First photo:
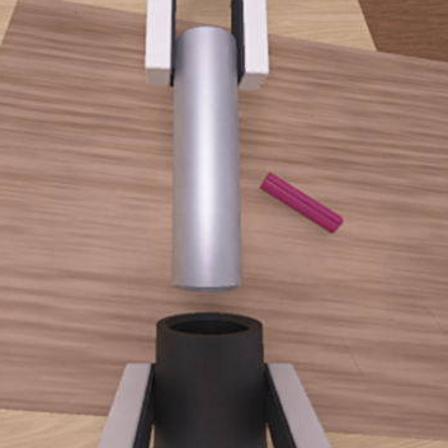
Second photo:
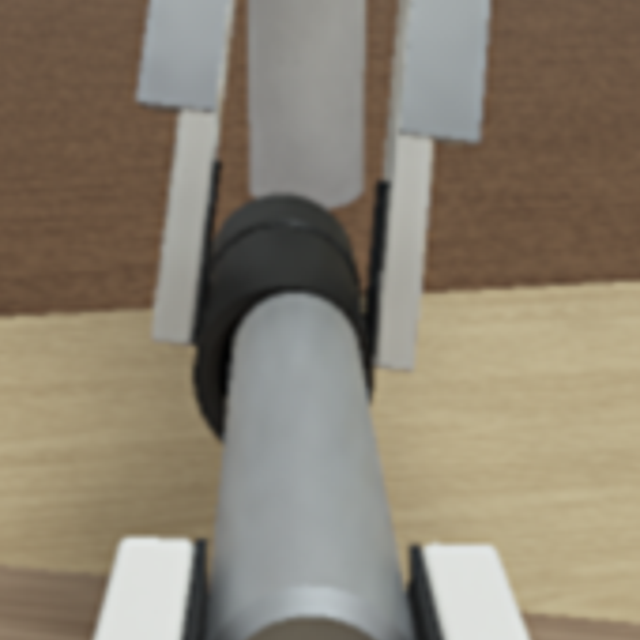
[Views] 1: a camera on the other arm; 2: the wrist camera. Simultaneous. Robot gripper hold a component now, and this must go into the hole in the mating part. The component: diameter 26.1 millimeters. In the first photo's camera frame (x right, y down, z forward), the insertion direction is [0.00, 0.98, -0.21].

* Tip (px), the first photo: [206, 287]
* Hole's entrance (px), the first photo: [209, 322]
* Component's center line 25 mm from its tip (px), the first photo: [206, 218]
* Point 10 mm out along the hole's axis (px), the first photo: [208, 295]
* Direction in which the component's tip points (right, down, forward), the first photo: [0.00, 0.98, -0.21]
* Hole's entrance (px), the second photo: [283, 377]
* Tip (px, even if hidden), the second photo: [295, 351]
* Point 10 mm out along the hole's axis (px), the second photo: [283, 397]
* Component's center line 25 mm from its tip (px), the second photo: [298, 406]
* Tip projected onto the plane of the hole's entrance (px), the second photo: [294, 325]
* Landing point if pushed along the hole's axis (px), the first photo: [207, 331]

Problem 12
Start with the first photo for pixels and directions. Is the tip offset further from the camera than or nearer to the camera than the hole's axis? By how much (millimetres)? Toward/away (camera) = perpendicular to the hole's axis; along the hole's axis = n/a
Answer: 12.1 mm nearer

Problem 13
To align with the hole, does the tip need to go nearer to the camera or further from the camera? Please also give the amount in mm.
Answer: 12.1 mm further

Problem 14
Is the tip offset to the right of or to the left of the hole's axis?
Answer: Left

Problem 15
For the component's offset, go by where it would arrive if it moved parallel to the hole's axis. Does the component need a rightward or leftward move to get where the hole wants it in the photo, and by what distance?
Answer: Rightward, 0.8 mm

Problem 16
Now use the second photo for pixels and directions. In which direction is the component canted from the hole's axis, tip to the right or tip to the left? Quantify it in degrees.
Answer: 0°
